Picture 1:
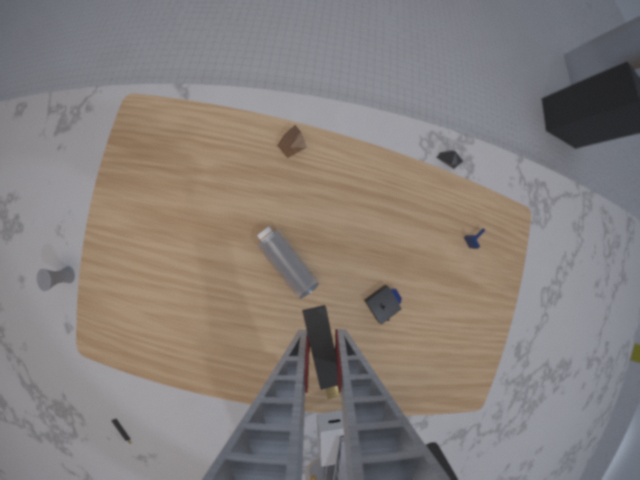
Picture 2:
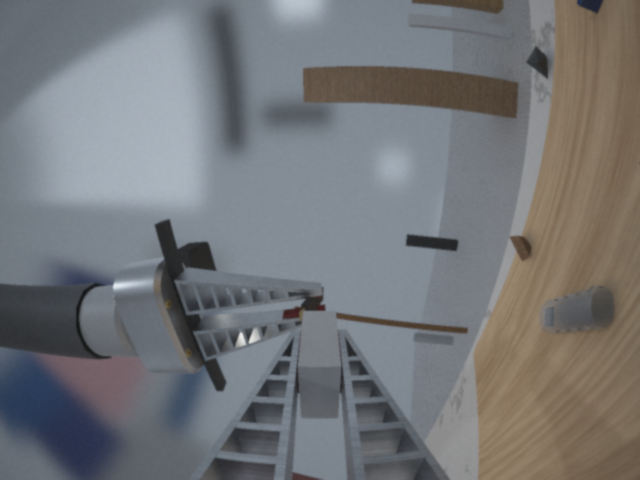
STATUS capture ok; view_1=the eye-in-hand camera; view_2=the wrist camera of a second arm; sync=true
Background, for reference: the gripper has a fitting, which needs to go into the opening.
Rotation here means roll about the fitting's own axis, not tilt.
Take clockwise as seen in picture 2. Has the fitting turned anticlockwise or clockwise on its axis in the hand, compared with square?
Clockwise

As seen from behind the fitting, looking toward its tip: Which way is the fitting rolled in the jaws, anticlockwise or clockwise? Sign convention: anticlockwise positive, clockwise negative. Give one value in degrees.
9

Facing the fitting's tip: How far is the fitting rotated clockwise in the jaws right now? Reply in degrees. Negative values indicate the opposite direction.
9
